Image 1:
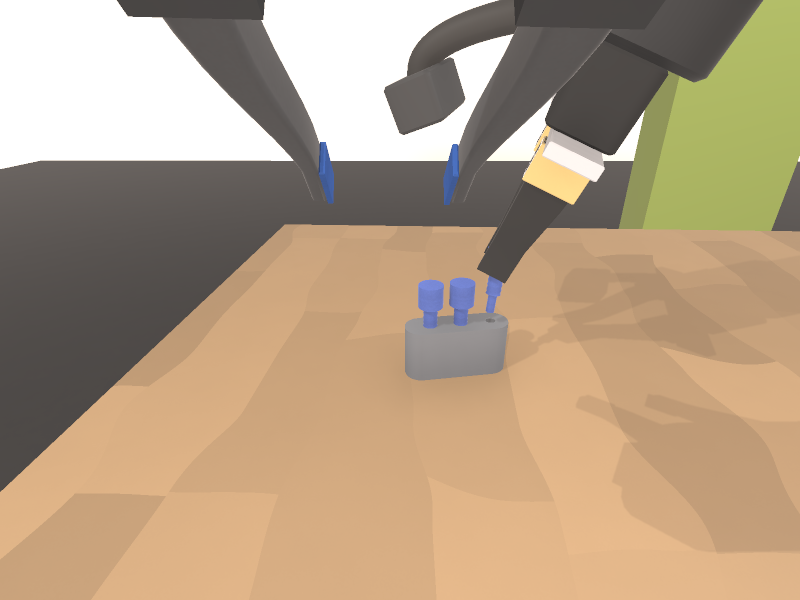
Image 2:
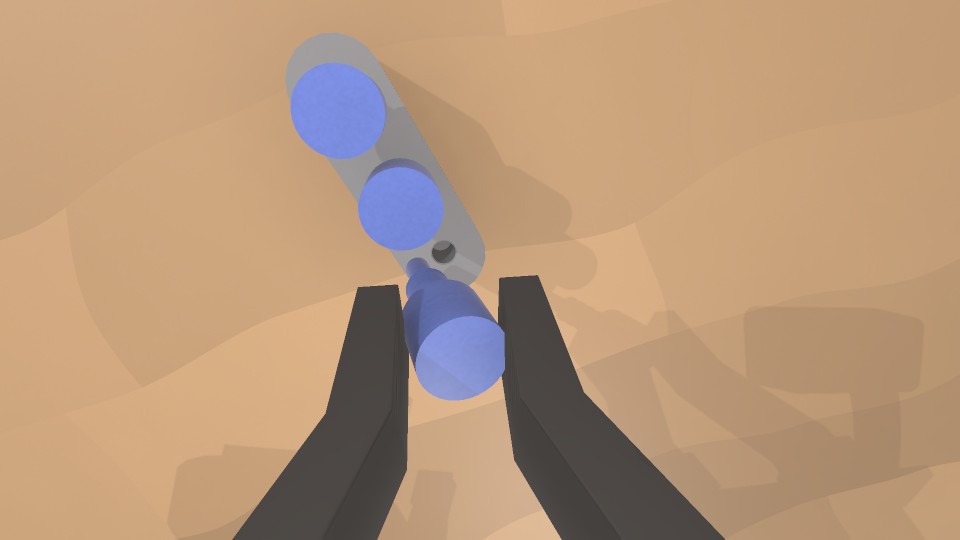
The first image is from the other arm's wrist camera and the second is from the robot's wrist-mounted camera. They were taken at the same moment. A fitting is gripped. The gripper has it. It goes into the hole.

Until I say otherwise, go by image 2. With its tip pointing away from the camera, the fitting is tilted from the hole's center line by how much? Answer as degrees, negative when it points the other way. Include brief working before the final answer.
Tip at (417, 267)
30 mm back along its center line: (450, 333)
If it were straight, that would be at (422, 325)
The difference has a component of 13.8 px further from the camera
At about 5.41 px/mm, that's 13.8 / 5.41 = 2.6 mm
Its rear end leans asin(2.6 / 30) = 5° that way, so its tip points nearer to the camera
Answer: -5

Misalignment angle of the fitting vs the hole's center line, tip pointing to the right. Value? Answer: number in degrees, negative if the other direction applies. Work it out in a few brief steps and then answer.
Tip at (417, 267)
30 mm back along its center line: (450, 333)
If it were straight, that would be at (422, 325)
The difference has a component of 25.8 px to the right
At about 6.02 px/mm, that's 25.8 / 6.02 = 4.3 mm
Its rear end leans asin(4.3 / 30) = 8° that way, so its tip points to the left
Answer: -8
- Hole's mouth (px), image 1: (490, 320)
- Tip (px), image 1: (489, 311)
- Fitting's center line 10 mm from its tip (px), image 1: (492, 295)
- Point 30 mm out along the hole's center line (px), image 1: (494, 276)
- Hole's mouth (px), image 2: (443, 252)
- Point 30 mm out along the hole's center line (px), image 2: (457, 299)
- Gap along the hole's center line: 9.6 mm
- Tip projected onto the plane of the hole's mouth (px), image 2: (415, 255)
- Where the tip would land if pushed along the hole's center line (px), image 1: (488, 325)
